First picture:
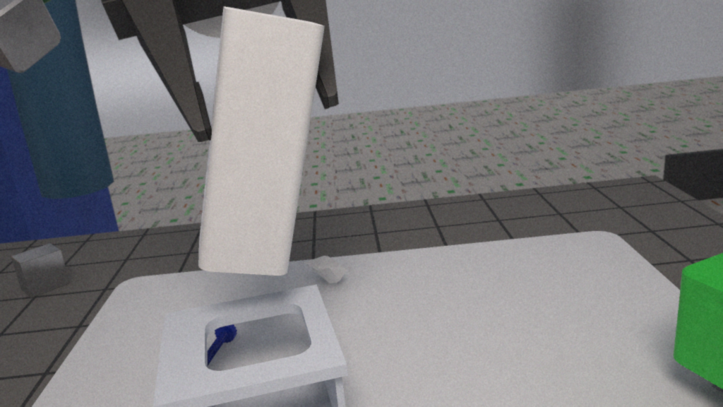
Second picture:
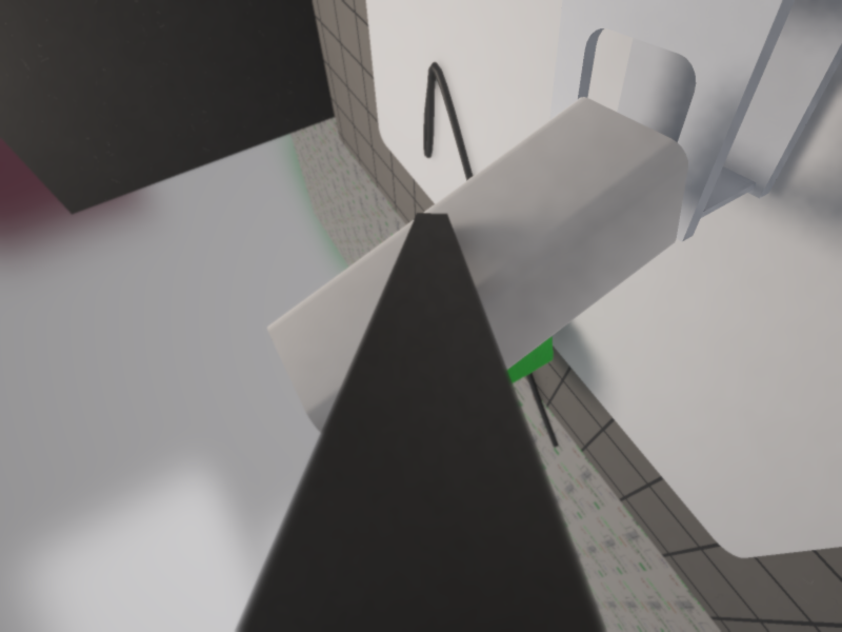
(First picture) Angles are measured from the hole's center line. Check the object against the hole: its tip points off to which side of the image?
Left
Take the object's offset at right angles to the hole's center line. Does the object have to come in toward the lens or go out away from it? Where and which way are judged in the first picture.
in
